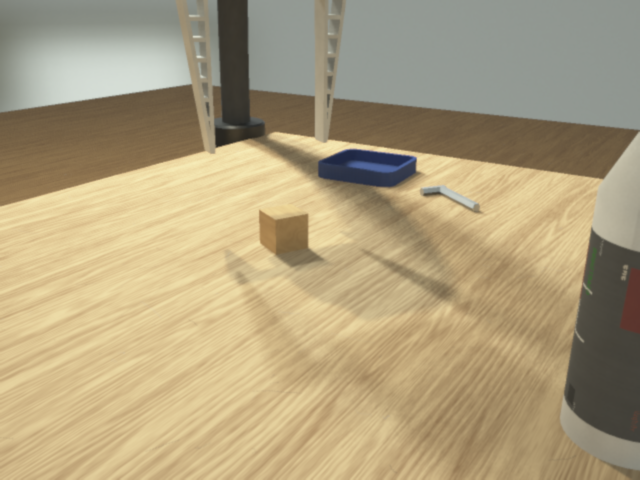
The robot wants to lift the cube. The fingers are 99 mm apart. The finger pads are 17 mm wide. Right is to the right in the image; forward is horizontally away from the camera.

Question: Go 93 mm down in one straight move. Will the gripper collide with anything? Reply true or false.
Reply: true
